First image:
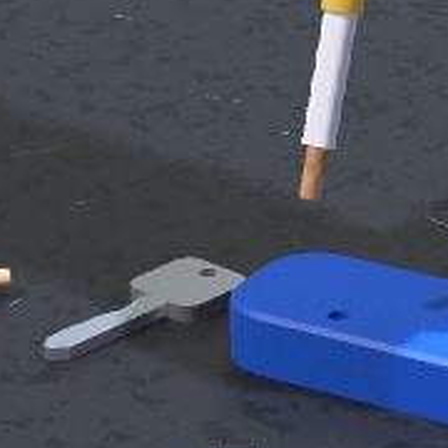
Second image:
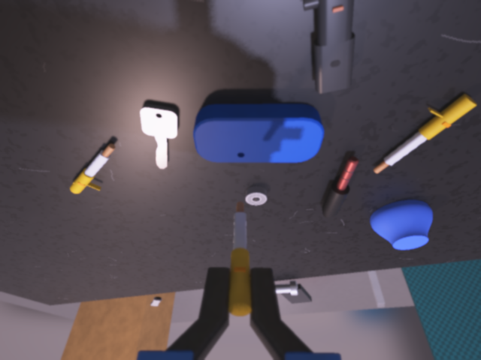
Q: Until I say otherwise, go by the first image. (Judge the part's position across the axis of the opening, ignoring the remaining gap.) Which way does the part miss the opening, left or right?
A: left
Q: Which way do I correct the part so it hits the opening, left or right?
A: right
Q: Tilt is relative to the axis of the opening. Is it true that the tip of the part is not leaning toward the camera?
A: No
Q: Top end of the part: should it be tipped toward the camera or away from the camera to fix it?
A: toward
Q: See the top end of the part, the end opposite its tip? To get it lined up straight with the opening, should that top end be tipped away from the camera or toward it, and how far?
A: Toward the camera, 17 degrees.
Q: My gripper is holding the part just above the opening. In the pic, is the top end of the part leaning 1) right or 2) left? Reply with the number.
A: 1
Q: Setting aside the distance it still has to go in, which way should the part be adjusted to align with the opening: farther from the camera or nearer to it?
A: Farther
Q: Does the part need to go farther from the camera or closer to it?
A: Farther from the camera, by 8.1 mm.
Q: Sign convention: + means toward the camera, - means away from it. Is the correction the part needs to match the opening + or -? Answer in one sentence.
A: The correction is -.
